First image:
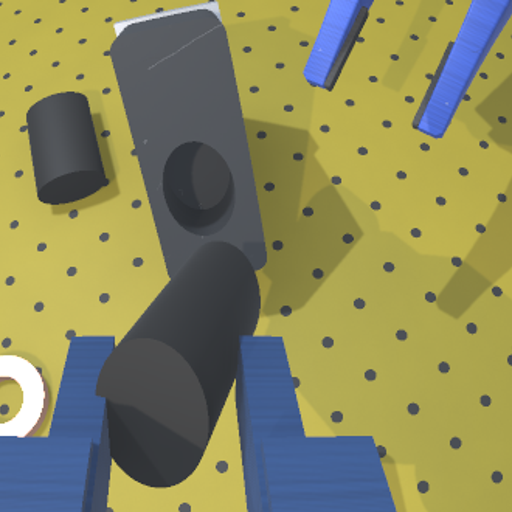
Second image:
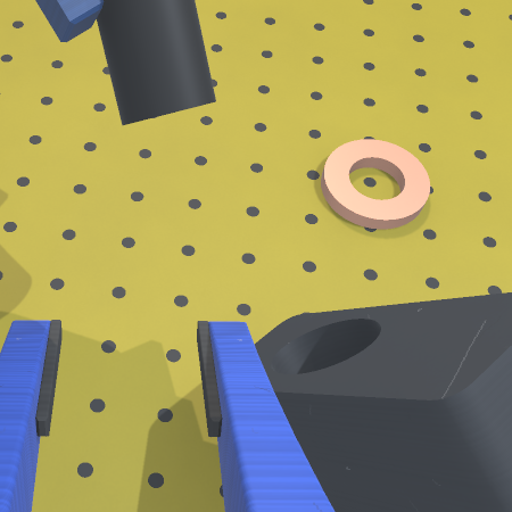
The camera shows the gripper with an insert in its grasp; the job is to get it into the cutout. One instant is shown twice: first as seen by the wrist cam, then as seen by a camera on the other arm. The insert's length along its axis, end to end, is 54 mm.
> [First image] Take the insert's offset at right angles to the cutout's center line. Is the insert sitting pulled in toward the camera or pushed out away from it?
Pushed out away from the camera, 4.6 mm.
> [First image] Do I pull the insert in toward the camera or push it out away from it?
Pull it in toward the camera, 4.6 mm.
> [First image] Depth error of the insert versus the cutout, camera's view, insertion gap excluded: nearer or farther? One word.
farther
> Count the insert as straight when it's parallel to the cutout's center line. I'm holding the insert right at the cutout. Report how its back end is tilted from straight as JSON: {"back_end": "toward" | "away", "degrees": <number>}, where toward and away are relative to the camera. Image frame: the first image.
{"back_end": "toward", "degrees": 9}
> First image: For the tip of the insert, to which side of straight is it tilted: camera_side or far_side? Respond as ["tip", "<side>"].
["tip", "far_side"]
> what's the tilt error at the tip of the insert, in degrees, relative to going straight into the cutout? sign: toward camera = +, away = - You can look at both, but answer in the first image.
-9°
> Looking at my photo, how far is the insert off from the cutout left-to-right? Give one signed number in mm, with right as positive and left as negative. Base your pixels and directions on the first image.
+2.2 mm
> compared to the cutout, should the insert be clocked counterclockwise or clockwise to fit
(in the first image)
counterclockwise
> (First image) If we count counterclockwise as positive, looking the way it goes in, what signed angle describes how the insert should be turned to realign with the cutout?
12°
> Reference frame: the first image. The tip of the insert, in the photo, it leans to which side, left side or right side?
right
